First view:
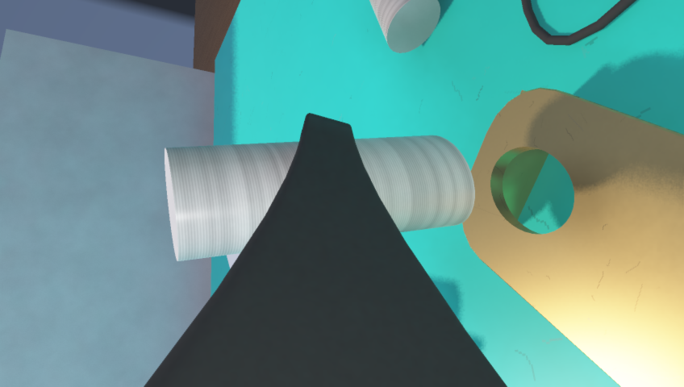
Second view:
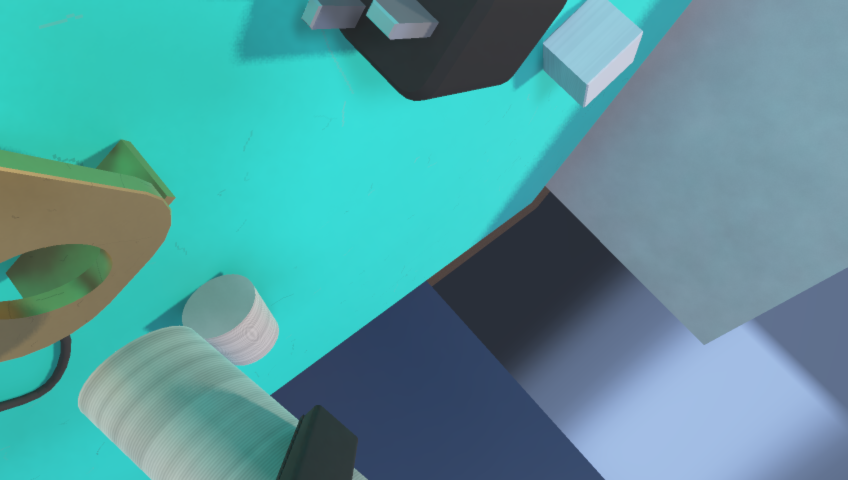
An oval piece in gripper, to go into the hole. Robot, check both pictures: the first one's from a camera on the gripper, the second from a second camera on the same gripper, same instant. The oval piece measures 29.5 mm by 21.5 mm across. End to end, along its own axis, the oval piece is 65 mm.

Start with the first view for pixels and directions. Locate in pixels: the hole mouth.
x=528, y=189
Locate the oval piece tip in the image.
x=439, y=179
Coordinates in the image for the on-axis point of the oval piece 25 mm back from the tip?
x=349, y=187
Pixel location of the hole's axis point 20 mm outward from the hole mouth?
x=471, y=181
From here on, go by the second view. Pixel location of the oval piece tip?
x=144, y=370
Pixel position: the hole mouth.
x=46, y=282
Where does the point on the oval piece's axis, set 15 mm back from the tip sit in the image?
x=197, y=418
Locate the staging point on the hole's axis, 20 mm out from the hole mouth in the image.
x=101, y=358
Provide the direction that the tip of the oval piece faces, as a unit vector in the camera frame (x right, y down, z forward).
[-0.79, -0.57, 0.24]
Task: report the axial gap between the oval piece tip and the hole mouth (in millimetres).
26
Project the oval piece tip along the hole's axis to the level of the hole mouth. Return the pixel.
x=72, y=273
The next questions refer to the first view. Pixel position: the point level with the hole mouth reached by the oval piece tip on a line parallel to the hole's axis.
x=513, y=190
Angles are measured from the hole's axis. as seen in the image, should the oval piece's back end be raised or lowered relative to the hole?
it should be raised.
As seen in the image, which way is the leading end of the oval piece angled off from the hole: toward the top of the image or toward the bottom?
top
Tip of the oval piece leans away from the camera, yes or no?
No
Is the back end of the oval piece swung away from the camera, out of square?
Yes
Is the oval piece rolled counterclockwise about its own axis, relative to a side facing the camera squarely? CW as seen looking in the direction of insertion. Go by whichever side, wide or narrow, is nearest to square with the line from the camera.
no
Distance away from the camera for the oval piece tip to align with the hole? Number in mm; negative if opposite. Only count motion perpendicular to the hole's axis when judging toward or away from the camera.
-5
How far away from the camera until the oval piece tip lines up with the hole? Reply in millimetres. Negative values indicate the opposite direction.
-5
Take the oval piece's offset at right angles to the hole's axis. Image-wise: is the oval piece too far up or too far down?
Too far down
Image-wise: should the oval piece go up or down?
Up
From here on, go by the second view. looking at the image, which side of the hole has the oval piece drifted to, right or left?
right
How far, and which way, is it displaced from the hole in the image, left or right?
5 mm right
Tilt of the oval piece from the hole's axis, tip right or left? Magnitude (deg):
9° left
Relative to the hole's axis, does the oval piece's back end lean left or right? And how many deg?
9° right
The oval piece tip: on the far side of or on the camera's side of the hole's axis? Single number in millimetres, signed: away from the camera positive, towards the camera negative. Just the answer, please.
2
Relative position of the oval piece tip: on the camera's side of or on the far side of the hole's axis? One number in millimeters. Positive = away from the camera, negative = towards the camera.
2
